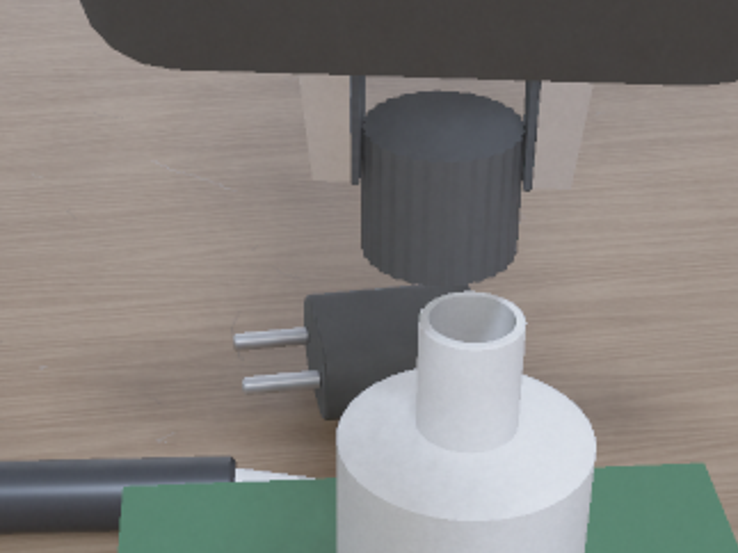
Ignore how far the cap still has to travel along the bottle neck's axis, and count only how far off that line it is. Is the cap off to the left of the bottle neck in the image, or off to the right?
It's off to the left.
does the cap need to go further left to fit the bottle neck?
no
